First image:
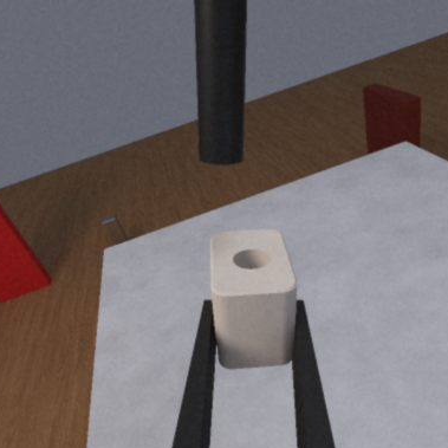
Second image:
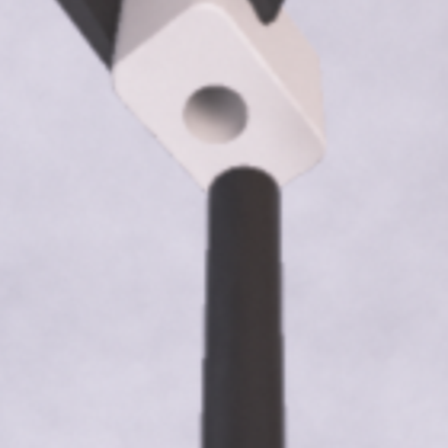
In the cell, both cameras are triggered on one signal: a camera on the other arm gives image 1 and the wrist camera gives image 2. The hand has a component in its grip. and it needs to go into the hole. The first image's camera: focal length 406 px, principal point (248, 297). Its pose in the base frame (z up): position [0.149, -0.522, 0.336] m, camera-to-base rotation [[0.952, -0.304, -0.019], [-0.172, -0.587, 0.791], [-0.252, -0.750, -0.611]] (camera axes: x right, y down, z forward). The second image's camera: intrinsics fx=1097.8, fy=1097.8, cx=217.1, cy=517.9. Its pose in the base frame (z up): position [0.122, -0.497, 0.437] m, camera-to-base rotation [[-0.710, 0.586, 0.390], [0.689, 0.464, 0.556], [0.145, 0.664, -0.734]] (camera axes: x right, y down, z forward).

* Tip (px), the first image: (221, 159)
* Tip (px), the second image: (244, 194)
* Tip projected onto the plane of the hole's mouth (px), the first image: (228, 262)
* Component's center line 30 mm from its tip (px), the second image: (243, 376)
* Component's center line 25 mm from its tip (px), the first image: (220, 17)
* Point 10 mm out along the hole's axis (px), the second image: (214, 154)

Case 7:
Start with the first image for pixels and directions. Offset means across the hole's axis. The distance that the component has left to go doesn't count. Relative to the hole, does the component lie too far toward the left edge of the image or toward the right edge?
It lies too far toward the left edge.

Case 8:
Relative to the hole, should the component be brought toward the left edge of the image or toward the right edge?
It should be brought toward the right edge.
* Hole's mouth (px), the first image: (251, 258)

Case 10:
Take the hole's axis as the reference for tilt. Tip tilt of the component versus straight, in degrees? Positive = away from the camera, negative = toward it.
-5.4°

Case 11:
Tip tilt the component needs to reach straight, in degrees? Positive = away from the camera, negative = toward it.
+5.4°

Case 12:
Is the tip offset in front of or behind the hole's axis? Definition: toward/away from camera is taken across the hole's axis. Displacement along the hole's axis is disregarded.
In front
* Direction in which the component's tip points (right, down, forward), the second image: [0.02, -0.85, 0.53]
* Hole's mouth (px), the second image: (215, 115)
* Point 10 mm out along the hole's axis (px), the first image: (250, 222)

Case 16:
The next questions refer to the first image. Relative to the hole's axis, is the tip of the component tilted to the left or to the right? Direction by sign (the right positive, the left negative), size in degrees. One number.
-3.6

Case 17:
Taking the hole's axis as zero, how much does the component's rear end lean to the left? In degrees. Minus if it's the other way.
-3.6
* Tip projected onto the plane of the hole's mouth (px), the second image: (244, 88)
